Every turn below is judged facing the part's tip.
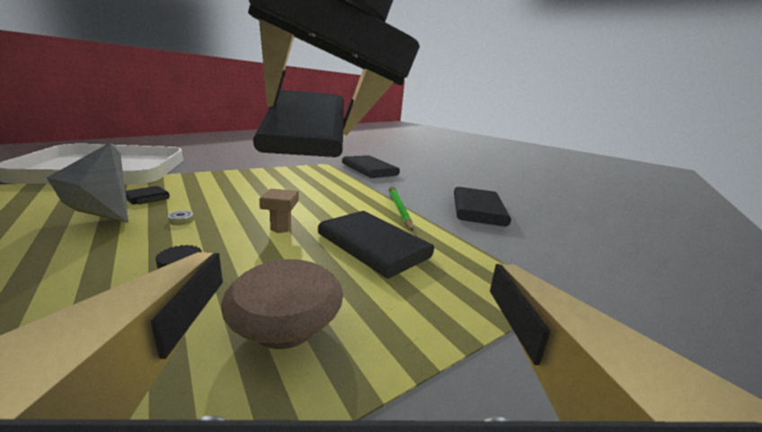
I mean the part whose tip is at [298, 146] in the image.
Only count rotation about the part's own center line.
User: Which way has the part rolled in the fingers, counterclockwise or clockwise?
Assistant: counterclockwise
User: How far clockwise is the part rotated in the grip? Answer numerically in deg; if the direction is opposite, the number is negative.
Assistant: -18
